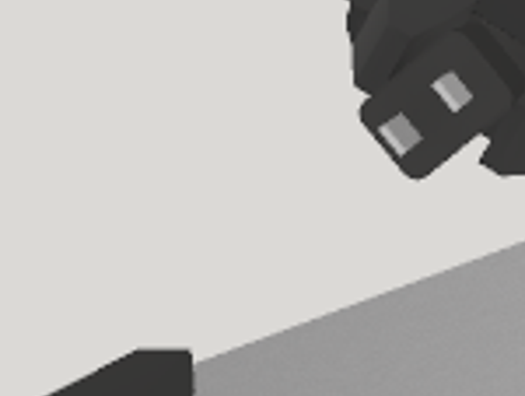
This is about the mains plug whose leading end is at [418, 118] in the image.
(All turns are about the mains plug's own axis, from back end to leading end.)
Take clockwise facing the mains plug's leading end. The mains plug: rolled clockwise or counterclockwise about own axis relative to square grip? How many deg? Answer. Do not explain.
clockwise, 19.5°
